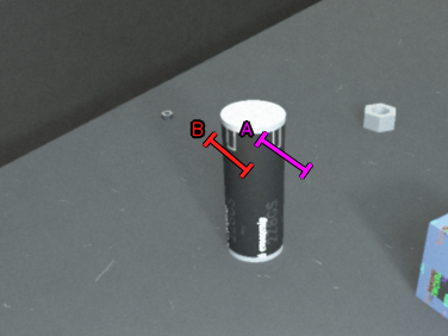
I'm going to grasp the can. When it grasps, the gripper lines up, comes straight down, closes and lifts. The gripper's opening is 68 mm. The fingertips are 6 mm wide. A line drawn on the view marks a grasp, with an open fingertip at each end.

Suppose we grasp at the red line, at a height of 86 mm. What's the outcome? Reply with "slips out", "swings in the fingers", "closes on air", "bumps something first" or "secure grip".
bumps something first
